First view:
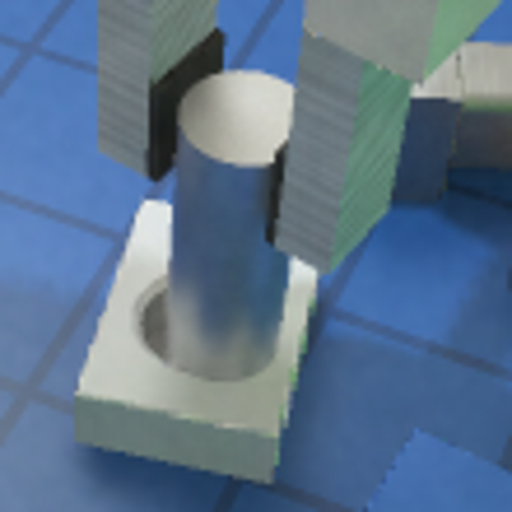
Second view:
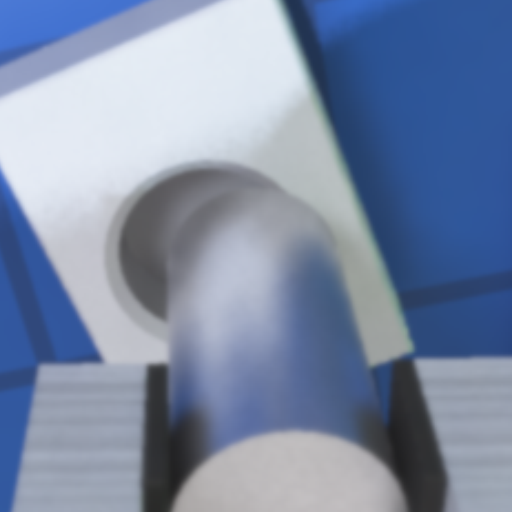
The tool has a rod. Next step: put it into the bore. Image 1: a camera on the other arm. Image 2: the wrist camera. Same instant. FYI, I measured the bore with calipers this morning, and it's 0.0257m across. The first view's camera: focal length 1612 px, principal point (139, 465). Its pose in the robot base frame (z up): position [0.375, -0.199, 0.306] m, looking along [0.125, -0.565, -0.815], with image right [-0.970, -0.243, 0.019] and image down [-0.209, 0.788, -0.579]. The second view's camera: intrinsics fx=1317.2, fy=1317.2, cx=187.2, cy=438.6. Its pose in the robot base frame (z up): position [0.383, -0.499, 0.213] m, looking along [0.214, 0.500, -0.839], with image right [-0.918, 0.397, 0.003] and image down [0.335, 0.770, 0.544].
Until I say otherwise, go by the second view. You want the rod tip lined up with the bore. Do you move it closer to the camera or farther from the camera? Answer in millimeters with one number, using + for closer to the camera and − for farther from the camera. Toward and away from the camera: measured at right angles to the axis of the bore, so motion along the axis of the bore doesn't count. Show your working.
The second view: tip at (253, 268), bore at (207, 259)
The first view: tip at (221, 336), bore at (200, 319)
Let g be the gap along the axis, d the offset away from the second view's camera, and s the offset to the right in the second view
s ≈ 6.4 mm
In the second view it looks 1.6 mm out along the axis: 0.43 g + 0.9 d - 0.04 s = 1.6
In the first view it looks -3.4 mm out along the axis: 0.65 g - 0.67 d - 0.36 s = -3.4
Solving: g = 0.3 mm, d = 1.9 mm
So: 1.9
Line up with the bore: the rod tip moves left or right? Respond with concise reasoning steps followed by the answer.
Tip at (253, 268), bore at (207, 259)
Gap along the axis ≈ 0.3 mm
Pushed straight in, it lands at (253, 267)
Its miss has a component of 44.8 px right
Scale that way ≈ 6.99 px/mm
Offset = 44.8 / 6.99 = 6.4 mm
So: left
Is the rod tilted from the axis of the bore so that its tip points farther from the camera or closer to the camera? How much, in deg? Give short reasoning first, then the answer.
Tip at (253, 268)
50 mm back along its center line: (279, 463)
If it were straight, that would be at (273, 464)
The difference has a component of 0.1 px farther from the camera
At about 7.43 px/mm, that's 0.1 / 7.43 = 0.0 mm
Its tail end leans asin(0.0 / 50) = 0° that way
So: 0°
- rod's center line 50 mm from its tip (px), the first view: (240, 167)
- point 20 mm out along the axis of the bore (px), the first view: (205, 255)
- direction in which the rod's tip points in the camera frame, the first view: [-0.03, 0.57, 0.82]
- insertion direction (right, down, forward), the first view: [-0.02, 0.58, 0.82]
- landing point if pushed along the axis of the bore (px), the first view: (221, 337)
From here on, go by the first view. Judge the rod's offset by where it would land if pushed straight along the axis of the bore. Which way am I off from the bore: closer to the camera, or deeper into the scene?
Closer to the camera.
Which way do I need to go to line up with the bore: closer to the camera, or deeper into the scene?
Deeper into the scene.
